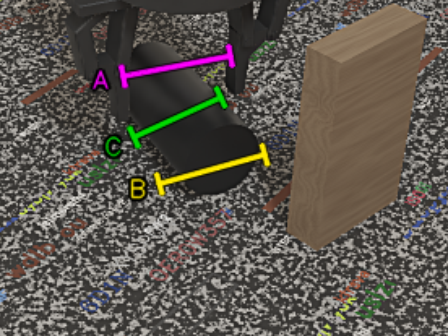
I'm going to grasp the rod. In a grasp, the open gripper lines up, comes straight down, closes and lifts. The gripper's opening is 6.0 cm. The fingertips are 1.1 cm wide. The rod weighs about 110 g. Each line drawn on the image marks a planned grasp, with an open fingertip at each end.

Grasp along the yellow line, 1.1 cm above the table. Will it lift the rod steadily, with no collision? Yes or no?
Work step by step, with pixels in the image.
Open fingertips: [159, 183] and [264, 154]
Way in: clear.
The fingers overlap it by 3.1 cm from their tips.
Width at the pads: 4.0 cm
Once gripped, the pads press on it head-on.
Weight: about 110 g
Center of mass: [181, 115], 3.6 cm horizontally from the middle of where it's gripped
The pads can hold that.
Answer: Yes
